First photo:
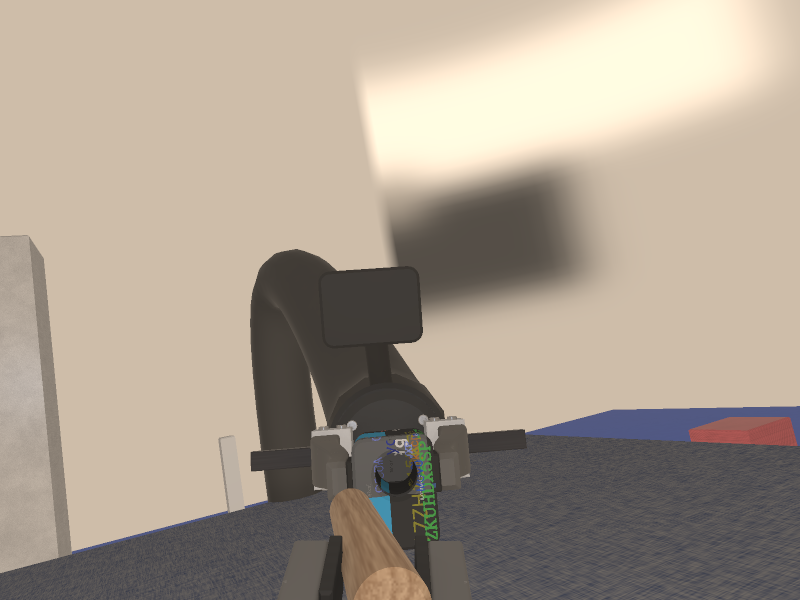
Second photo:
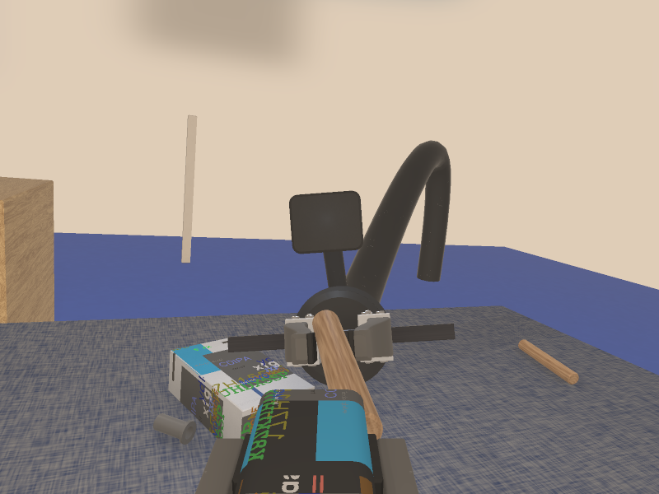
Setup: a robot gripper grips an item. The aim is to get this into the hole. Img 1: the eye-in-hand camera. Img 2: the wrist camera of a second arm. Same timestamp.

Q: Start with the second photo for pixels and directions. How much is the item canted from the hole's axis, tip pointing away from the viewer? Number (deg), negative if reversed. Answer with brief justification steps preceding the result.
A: Tip at (362, 433)
50 mm back along its center line: (335, 350)
If it were straight, that would be at (352, 350)
The difference has a component of 0.9 px toward the viewer
At about 2.49 px/mm, that's 0.9 / 2.49 = 0.4 mm
Its back end leans asin(0.4 / 50) = 0° that way
Answer: 0
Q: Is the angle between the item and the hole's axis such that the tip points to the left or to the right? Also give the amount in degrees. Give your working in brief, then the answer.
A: Tip at (362, 433)
50 mm back along its center line: (335, 350)
If it were straight, that would be at (352, 350)
The difference has a component of 17.8 px to the left
At about 2.69 px/mm, that's 17.8 / 2.69 = 6.6 mm
Its back end leans asin(6.6 / 50) = 8° that way, so its tip points to the right
Answer: right, 8 degrees
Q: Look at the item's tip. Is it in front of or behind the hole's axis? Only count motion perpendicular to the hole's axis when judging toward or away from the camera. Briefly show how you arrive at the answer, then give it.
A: Tip at (362, 433), hole at (308, 429)
Gap along the axis ≈ 8.3 mm
Pushed straight in, it lands at (364, 454)
Its miss has a component of 26.5 px away from the viewer
Scale that way ≈ 3.61 px/mm
Offset = 26.5 / 3.61 = 7.3 mm
Answer: behind
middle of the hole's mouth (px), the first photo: (396, 475)
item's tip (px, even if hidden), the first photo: (350, 509)
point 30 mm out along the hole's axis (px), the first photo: (399, 492)
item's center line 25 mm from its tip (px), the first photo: (358, 529)
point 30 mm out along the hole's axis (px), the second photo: (313, 370)
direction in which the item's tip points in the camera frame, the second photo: [0.13, 0.22, -0.97]
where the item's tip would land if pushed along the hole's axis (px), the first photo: (352, 503)
